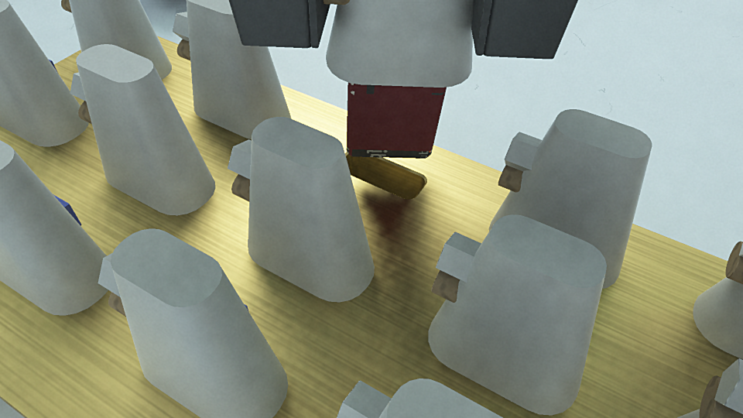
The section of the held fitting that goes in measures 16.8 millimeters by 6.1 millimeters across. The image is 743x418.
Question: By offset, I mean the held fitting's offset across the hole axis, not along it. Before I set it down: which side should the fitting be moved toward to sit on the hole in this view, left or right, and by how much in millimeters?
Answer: Left, 1.2 millimeters

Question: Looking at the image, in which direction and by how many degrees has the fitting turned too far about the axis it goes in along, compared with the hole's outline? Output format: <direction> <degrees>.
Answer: counterclockwise 31.7

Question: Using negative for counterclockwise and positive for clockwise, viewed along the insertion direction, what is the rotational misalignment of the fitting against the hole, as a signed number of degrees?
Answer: -31.7°

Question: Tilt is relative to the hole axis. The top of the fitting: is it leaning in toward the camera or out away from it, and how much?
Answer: In toward the camera, 7.9 degrees

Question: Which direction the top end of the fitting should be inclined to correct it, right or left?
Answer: It should be inclined to the left.

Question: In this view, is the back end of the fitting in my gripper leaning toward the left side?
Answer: No

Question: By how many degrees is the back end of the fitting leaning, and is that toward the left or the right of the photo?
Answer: 2.6°, toward the right.

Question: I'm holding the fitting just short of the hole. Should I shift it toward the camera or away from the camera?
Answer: I should shift it toward the camera.
